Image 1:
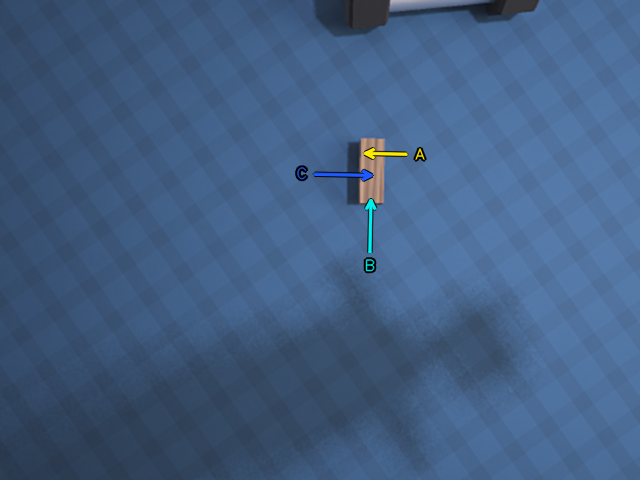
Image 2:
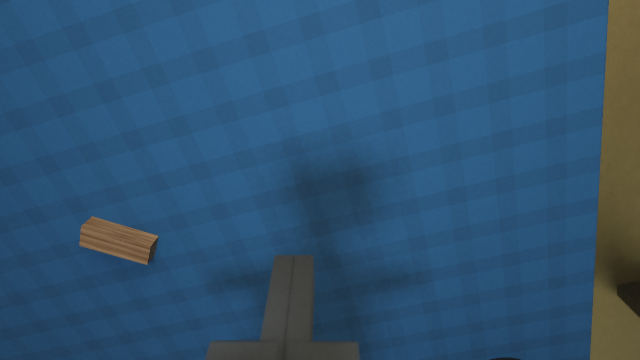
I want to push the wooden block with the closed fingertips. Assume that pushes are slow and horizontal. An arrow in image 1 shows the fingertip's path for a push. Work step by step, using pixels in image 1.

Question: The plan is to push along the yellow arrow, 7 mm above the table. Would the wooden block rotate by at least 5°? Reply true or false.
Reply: Center of mass: (371, 172)
Path: (406, 154) to (365, 153)
Looking along the push, its line passes 18 mm right of the center of mass.
Pushing on the right turns it counterclockwise.
Answer: true
